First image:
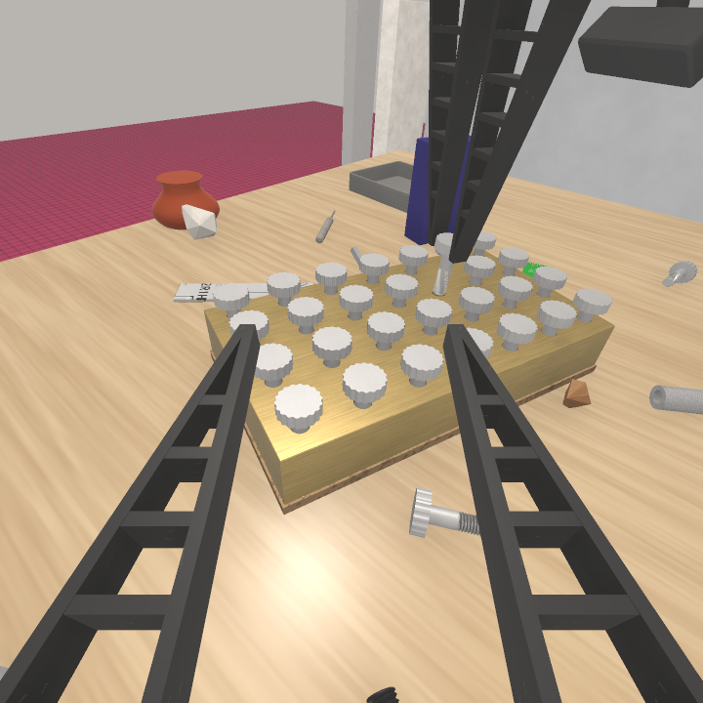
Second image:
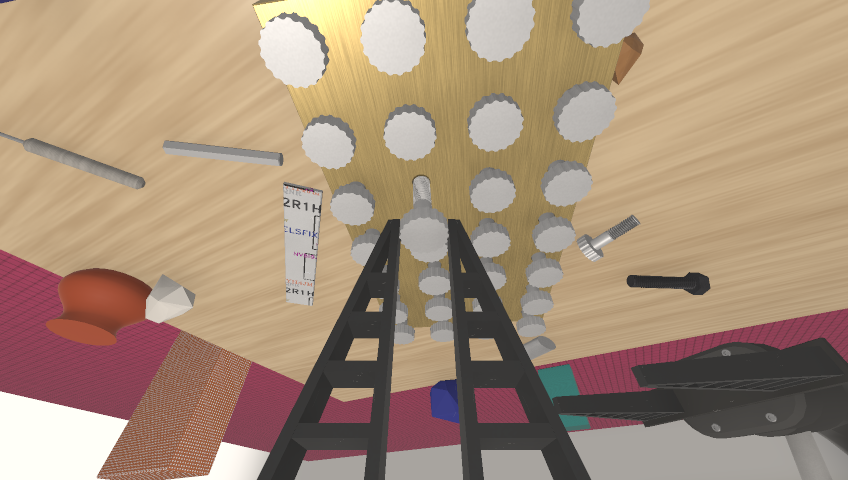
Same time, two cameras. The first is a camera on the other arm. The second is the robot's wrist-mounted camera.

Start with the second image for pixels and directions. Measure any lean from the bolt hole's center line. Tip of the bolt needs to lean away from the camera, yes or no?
No
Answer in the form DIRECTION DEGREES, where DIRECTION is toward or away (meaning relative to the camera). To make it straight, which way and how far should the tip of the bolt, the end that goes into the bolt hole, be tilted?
toward 2
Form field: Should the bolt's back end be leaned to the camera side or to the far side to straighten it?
The back end should be leaned 2° to the far side.
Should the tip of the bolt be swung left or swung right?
It should be swung right.
